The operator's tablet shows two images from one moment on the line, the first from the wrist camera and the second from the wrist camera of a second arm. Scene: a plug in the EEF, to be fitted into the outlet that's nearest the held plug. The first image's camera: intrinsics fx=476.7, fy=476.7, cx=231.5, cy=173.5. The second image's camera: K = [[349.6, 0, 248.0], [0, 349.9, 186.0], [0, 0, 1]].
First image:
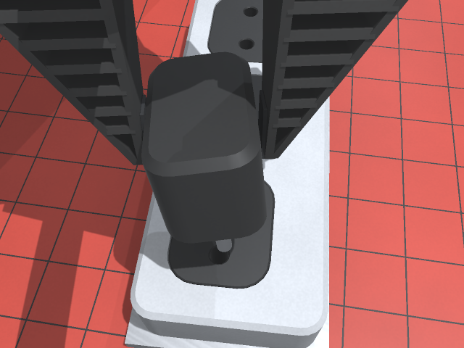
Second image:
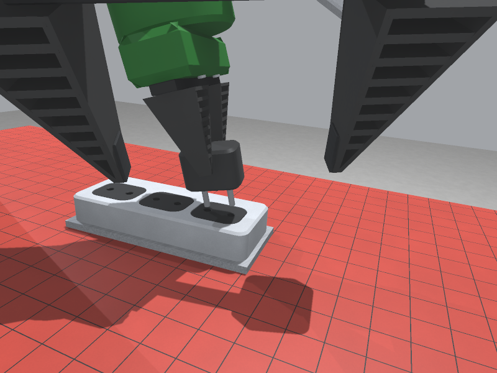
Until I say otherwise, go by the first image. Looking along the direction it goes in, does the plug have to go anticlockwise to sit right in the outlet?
No
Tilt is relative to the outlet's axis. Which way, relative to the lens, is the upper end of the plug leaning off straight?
Away from the lens
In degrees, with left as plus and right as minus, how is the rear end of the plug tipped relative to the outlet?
+5°
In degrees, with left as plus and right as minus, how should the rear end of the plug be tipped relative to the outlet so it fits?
-5°
